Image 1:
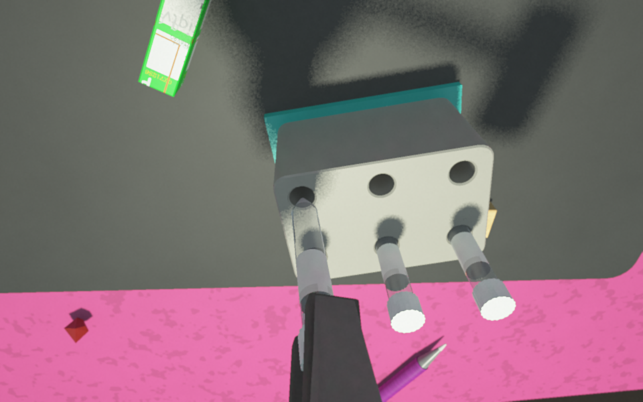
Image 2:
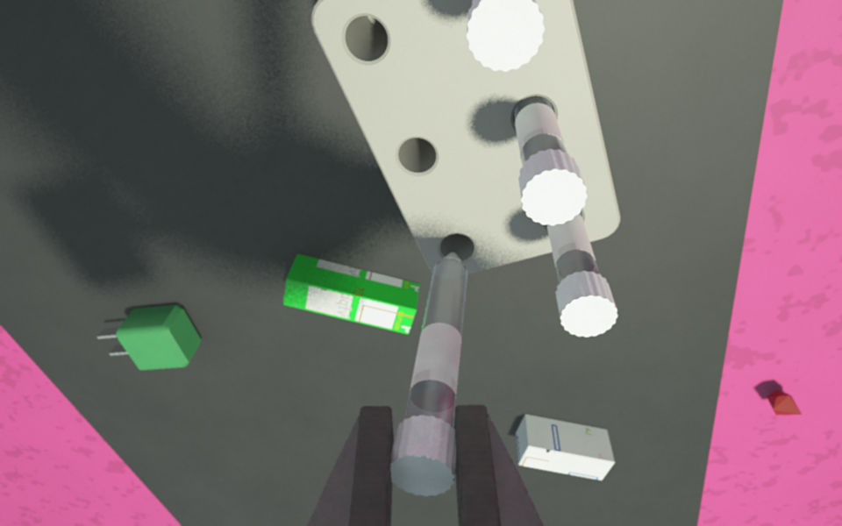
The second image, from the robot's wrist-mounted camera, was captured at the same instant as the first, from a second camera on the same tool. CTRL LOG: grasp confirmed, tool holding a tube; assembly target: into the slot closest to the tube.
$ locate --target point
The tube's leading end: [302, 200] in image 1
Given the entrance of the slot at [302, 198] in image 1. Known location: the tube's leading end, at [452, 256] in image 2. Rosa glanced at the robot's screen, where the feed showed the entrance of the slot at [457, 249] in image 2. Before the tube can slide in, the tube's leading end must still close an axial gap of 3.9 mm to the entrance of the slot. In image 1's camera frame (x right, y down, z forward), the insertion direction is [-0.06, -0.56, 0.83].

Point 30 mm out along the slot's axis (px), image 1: [303, 242]
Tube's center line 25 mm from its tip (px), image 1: [307, 235]
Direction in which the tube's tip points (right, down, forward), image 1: [-0.11, -0.53, 0.84]
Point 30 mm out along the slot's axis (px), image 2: [454, 309]
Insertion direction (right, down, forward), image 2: [0.08, -0.60, 0.80]
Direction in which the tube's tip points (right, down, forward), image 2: [0.13, -0.55, 0.82]
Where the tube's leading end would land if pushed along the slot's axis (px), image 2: [453, 249]
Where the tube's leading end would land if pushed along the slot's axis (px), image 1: [302, 195]
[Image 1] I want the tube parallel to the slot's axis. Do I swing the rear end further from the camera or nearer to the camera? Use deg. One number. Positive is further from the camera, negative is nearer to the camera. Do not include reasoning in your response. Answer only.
+2
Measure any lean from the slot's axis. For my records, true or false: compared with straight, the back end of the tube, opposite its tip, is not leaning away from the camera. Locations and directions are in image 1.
True
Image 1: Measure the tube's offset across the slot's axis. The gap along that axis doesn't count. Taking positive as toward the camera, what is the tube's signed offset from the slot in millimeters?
+1 mm
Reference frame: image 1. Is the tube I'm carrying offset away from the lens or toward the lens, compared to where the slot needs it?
It's offset toward the lens.
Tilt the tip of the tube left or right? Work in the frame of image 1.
Right
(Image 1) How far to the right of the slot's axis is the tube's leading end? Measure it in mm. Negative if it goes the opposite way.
0
